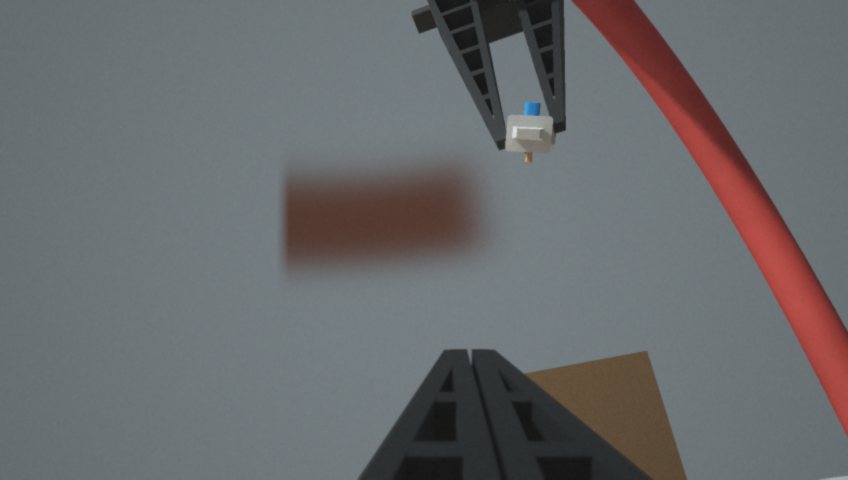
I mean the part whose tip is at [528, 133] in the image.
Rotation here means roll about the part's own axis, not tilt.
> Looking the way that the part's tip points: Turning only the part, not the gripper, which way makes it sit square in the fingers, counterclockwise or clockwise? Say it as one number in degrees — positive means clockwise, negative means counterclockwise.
20
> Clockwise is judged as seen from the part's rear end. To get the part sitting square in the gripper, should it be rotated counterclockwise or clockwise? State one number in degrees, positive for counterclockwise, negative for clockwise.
-20
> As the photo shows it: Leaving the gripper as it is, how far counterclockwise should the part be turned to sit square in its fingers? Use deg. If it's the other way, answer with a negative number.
20
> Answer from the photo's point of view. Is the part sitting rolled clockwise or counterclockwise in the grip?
clockwise
